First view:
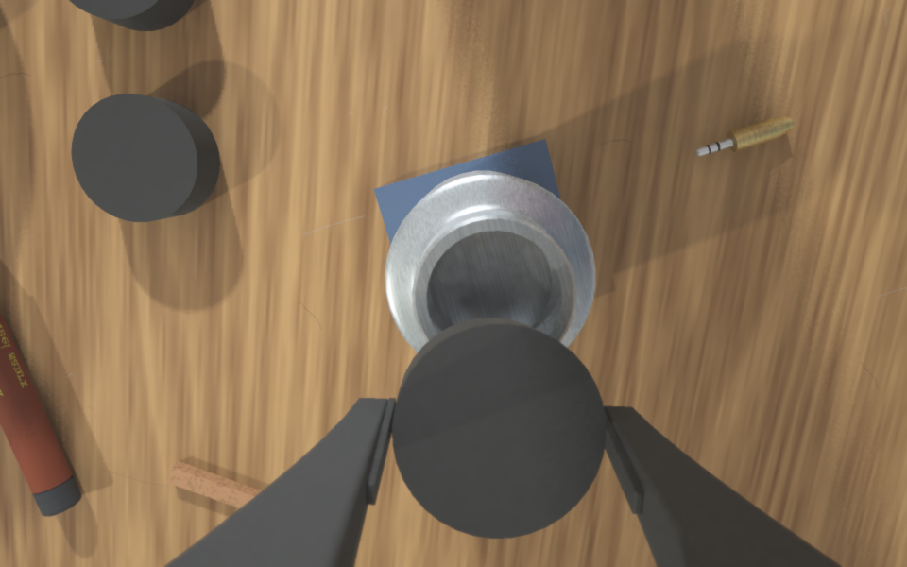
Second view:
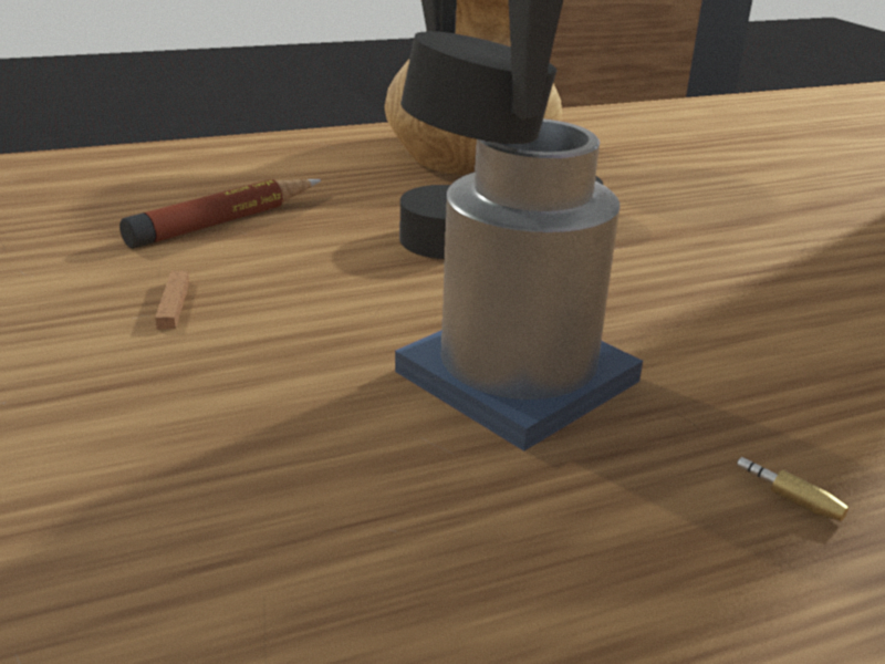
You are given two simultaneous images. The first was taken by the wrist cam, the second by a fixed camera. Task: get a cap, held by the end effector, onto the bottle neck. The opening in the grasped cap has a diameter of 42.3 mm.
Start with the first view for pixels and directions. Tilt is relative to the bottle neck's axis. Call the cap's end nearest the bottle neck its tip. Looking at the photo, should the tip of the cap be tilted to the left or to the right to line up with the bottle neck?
To the right.
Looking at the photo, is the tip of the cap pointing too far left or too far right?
It's pointing too far left.
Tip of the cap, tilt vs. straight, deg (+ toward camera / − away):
-10°
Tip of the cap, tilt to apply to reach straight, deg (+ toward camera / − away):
10°
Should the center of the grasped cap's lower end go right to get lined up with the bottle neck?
yes
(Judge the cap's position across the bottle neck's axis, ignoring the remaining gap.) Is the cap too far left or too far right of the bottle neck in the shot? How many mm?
Left, 5 mm
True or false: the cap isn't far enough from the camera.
False
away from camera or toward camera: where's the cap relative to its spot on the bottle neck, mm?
away from camera, 26 mm
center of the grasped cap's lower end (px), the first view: (489, 409)
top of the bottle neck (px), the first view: (494, 298)
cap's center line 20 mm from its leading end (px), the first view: (499, 429)
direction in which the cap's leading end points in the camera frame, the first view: [-0.04, -0.01, 1.00]
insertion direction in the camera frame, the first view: [0.01, -0.19, 0.98]
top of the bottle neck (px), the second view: (538, 135)
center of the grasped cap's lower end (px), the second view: (469, 119)
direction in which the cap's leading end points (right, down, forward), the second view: [-0.22, 0.87, 0.45]
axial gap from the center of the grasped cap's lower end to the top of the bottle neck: 8 mm
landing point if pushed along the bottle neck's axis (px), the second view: (468, 143)
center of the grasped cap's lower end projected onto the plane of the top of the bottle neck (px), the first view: (488, 397)
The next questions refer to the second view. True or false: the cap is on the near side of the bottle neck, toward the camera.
True
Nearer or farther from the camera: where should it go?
farther
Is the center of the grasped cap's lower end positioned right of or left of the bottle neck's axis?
left
